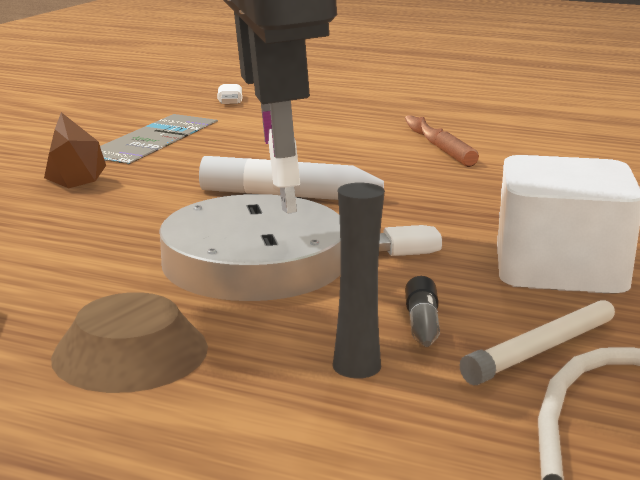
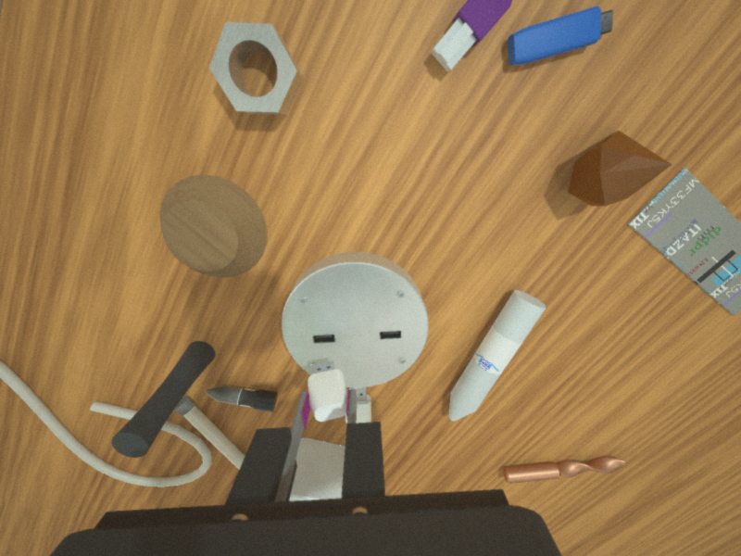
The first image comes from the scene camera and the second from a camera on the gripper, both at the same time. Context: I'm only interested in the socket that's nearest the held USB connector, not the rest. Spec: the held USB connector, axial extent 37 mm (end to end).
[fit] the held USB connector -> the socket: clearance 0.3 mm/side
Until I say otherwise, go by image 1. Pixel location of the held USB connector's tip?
[289, 211]
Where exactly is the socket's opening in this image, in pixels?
[269, 240]
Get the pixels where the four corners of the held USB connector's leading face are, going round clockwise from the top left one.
[282, 210], [291, 209], [297, 212], [287, 213]
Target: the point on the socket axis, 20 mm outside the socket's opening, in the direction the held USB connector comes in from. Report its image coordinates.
[268, 198]
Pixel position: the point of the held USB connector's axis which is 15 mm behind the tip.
[285, 178]
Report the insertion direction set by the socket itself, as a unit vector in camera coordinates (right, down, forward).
[-0.01, 0.92, 0.39]
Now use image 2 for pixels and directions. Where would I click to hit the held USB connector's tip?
[323, 365]
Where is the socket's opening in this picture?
[324, 338]
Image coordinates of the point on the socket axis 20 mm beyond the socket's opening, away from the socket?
[319, 360]
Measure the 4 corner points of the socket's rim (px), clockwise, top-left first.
[312, 335], [334, 334], [335, 341], [314, 342]
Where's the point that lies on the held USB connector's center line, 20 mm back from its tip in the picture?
[327, 388]
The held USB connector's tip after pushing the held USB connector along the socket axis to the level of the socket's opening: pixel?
[325, 351]
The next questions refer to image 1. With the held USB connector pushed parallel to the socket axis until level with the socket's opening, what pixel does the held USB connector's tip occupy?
[289, 238]
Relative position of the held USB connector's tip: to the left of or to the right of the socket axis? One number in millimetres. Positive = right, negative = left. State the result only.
+9
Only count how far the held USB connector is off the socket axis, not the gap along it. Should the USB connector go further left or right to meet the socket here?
left
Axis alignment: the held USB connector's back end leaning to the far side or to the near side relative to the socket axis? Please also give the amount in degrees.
12 degrees to the far side
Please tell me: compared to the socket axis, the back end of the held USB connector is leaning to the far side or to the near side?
Far side
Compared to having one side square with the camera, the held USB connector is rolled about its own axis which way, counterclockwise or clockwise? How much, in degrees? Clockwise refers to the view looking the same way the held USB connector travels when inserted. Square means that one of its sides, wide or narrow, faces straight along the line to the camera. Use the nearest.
11 degrees counterclockwise
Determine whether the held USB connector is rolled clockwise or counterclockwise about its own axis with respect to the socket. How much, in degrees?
1 degree counterclockwise
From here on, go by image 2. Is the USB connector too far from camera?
Yes
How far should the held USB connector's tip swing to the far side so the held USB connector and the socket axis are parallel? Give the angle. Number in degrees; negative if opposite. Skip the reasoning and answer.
-7
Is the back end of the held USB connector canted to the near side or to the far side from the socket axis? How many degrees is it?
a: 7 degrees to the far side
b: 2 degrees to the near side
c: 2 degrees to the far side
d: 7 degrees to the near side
d
